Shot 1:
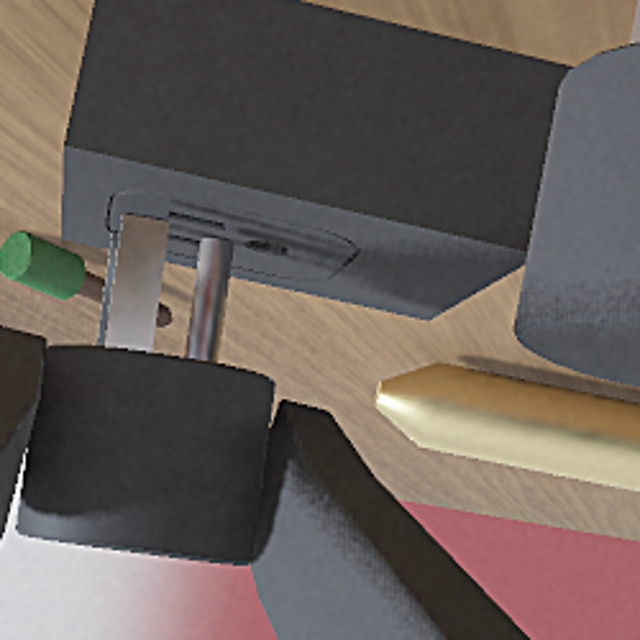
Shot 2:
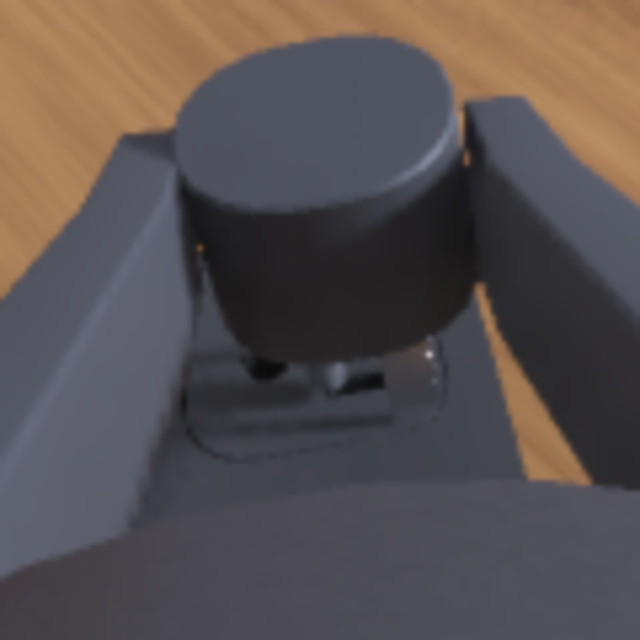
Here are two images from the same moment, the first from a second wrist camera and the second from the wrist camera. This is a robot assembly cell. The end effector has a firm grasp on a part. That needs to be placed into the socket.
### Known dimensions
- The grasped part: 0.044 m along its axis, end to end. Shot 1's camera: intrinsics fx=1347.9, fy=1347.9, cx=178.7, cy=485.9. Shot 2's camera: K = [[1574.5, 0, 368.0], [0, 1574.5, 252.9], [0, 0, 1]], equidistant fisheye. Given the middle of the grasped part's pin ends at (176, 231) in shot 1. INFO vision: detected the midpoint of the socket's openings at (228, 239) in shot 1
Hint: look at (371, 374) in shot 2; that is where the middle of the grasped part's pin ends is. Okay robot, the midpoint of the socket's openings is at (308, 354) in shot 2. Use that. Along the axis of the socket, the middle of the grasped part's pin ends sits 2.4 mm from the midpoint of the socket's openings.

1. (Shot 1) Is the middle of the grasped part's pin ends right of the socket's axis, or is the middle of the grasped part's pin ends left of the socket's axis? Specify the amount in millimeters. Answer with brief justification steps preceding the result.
Tip at (176, 231), socket at (228, 239)
Gap along the axis ≈ 2.4 mm
Pushed straight in, it lands at (180, 215)
Its miss has a component of 51.9 px left
Scale that way ≈ 7.1 px/mm
Offset = 51.9 / 7.1 = 7.3 mm
Final answer: left, 7.3 mm
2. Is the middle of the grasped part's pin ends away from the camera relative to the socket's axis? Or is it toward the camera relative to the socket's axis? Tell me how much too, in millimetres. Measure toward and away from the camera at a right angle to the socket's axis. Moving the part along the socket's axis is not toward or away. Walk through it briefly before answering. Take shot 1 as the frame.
Shot 1: tip at (176, 231), socket at (228, 239)
Shot 2: tip at (371, 374), socket at (308, 354)
Let g be the gap along the axis, d the offset away from shot 1's camera, and s the offset to the right in shot 1
s ≈ -7.3 mm
In shot 1 it looks 0.4 mm out along the axis: 0.97 g + 0.24 d = 0.4
In shot 2 it looks -4.0 mm out along the axis: 0.66 g + 0.75 d - 0.05 s = -4.0
Solving: g = 2.4 mm, d = -7.9 mm
Final answer: toward, 7.9 mm
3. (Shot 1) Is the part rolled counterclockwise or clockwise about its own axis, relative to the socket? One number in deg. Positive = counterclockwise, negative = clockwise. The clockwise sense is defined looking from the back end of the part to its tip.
-4
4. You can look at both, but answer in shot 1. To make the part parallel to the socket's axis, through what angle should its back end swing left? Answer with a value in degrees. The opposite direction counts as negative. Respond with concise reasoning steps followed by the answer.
Tip at (176, 231)
30 mm back along its center line: (146, 447)
If it were straight, that would be at (132, 444)
The difference has a component of 14.3 px right
At about 7.31 px/mm, that's 14.3 / 7.31 = 2.0 mm
Its back end leans asin(2.0 / 30) = 4° that way, so its tip points left
Final answer: 4
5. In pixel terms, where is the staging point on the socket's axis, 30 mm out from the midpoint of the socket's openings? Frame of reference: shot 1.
(186, 442)
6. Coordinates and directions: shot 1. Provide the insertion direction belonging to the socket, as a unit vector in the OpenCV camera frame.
[0.20, -0.98, 0.06]
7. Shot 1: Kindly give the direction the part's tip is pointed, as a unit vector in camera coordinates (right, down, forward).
[0.14, -0.99, 0.03]
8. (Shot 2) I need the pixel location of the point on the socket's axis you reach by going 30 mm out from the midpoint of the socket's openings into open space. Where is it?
(280, 193)
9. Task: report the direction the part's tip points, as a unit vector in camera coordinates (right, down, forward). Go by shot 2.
[0.16, 0.71, 0.69]
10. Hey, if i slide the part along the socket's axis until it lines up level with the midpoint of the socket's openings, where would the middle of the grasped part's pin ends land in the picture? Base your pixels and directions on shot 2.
(373, 385)
